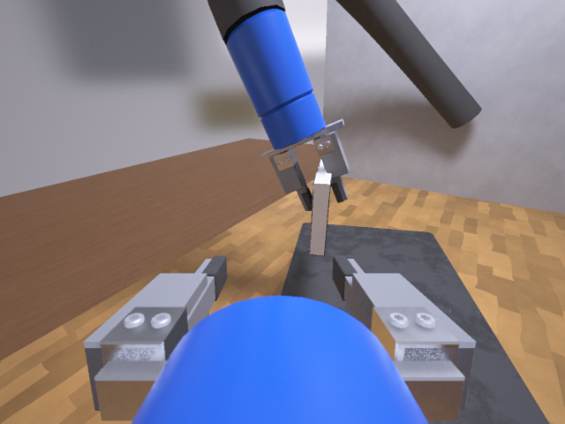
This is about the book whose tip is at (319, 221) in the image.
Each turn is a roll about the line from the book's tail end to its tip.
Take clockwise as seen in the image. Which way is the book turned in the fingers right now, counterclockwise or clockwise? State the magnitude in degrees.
clockwise, 24 degrees
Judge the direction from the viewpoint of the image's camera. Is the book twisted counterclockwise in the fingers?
no
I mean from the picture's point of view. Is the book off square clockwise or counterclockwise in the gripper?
clockwise
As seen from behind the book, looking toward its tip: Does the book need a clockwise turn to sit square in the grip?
yes
